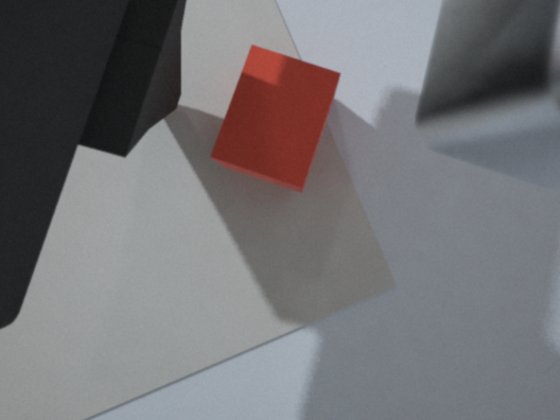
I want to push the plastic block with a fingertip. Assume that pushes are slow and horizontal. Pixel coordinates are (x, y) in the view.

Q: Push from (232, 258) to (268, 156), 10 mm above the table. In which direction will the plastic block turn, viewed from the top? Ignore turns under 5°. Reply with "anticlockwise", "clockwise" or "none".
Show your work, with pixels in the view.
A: In the view, it goes mostly up.
The center of mass is at (278, 123).
The push's line passes through the center of mass.
Pushing up, through the center of mass, slides it with almost no turn.
Answer: none
